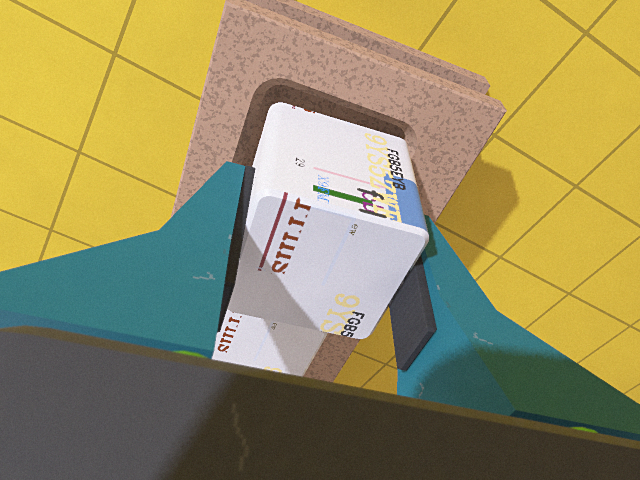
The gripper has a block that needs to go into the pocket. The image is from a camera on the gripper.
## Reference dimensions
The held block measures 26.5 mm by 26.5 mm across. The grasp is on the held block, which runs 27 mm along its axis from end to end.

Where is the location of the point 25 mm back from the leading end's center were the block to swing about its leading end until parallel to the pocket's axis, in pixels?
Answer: (320, 261)
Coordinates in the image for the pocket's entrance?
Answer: (315, 173)
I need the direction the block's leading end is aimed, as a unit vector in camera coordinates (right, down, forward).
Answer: [0.00, -0.65, 0.76]
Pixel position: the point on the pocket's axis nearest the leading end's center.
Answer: (315, 178)
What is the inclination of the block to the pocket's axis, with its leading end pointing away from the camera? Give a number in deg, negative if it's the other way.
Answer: -2
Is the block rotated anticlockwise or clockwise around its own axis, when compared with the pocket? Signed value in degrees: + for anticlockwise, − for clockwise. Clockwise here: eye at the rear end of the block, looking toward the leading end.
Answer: 3
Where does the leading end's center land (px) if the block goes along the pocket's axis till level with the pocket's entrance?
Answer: (320, 172)
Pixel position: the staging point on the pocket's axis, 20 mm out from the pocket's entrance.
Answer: (315, 235)
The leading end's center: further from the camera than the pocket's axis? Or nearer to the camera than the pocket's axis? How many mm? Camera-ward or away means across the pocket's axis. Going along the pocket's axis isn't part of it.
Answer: 0 mm
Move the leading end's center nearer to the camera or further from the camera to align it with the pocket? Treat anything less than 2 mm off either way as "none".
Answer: none
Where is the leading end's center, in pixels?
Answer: (320, 177)
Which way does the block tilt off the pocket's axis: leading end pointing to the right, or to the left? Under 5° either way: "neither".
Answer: neither
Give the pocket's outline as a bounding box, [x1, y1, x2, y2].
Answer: [227, 83, 412, 245]
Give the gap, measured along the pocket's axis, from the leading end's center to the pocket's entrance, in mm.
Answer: 2 mm
